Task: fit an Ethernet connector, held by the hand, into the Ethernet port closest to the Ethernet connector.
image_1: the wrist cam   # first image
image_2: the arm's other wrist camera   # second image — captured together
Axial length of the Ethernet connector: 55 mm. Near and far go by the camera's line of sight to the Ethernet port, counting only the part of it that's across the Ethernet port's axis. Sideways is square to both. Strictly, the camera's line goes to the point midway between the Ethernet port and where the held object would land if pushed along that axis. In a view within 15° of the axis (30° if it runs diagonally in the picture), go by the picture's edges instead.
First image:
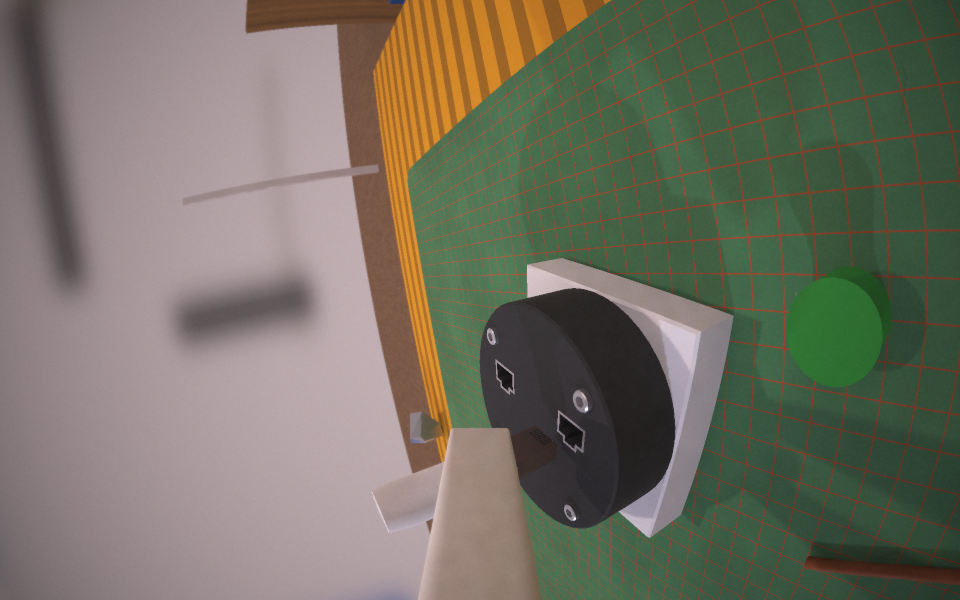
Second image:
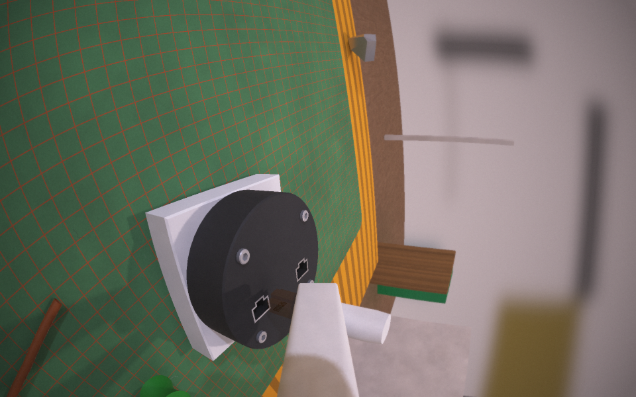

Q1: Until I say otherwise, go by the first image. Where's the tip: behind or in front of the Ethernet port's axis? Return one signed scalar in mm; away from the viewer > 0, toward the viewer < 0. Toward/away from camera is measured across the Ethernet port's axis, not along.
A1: 7

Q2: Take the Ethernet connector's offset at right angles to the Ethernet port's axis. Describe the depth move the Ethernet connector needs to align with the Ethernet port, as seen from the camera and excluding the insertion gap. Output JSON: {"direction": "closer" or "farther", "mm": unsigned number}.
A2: {"direction": "closer", "mm": 7}

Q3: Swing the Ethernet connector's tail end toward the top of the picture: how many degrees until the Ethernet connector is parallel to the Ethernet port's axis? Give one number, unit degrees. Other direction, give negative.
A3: 3

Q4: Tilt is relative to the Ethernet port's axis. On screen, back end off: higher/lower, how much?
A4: Lower, 3°

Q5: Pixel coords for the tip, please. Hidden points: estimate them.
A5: [546, 442]

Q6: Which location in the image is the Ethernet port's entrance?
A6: [570, 431]

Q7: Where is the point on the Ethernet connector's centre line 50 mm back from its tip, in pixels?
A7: [398, 505]

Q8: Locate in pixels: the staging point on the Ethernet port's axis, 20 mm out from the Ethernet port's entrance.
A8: [515, 454]

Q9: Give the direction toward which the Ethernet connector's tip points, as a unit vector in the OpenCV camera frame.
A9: [0.87, -0.24, 0.42]

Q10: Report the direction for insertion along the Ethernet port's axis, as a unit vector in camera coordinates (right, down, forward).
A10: [0.89, -0.20, 0.40]

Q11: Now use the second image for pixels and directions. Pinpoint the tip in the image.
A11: [275, 300]

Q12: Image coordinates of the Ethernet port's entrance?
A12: [261, 308]

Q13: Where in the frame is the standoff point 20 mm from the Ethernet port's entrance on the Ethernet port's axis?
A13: [295, 320]

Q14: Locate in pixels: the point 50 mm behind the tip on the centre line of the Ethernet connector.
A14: [373, 326]

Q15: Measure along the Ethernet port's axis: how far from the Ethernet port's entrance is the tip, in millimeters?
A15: 6 mm

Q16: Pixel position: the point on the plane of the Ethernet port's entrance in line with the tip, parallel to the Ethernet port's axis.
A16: [265, 296]

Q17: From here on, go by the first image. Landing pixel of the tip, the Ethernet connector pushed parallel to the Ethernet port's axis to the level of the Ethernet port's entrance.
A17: [561, 435]
